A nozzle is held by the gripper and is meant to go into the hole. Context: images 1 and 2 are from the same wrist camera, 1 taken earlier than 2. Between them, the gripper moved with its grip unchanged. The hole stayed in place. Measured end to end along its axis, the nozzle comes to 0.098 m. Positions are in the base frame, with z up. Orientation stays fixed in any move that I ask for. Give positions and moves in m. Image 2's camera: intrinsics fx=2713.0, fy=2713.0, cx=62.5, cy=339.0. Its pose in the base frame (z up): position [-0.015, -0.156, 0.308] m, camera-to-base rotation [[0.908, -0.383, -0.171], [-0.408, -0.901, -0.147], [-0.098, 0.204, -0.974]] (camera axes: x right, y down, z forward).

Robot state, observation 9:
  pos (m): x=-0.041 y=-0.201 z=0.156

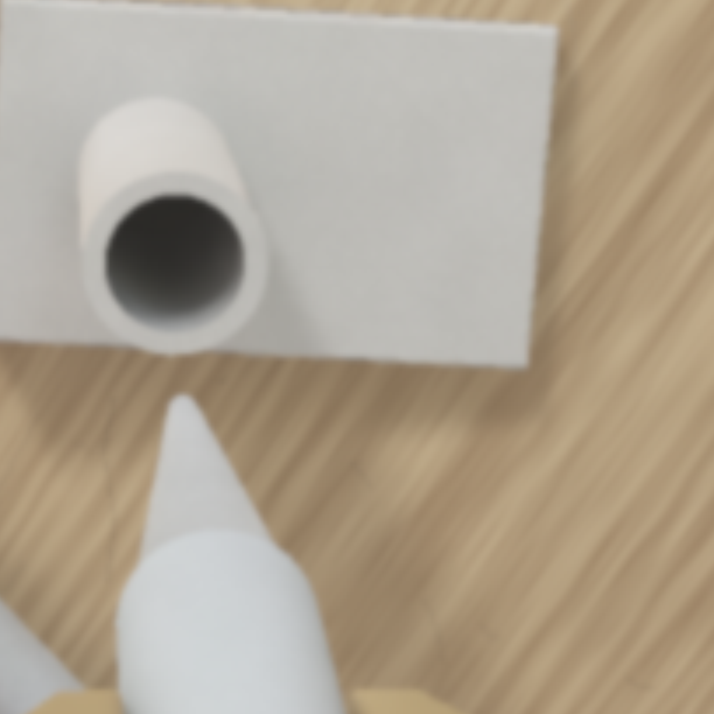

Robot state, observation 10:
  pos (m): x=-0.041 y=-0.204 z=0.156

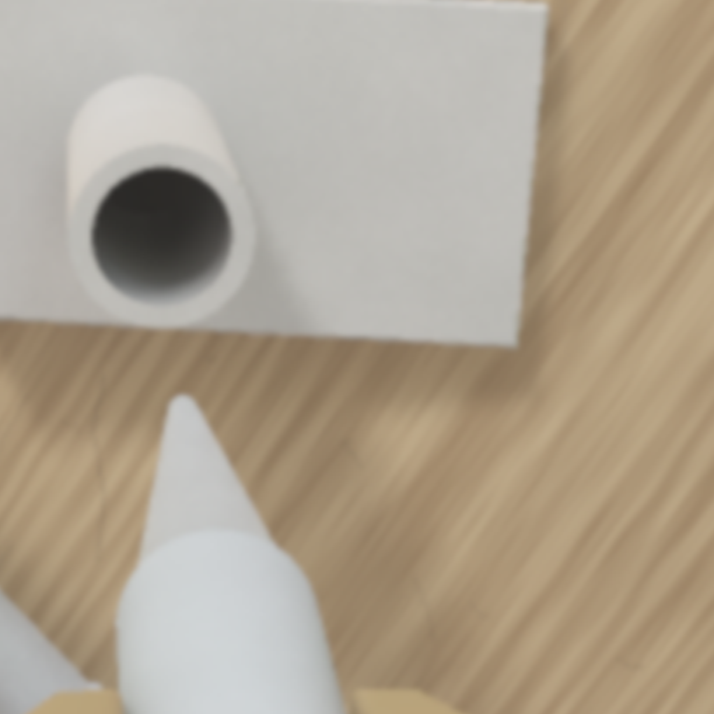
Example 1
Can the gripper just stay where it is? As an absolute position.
x=-0.041 y=-0.204 z=0.156
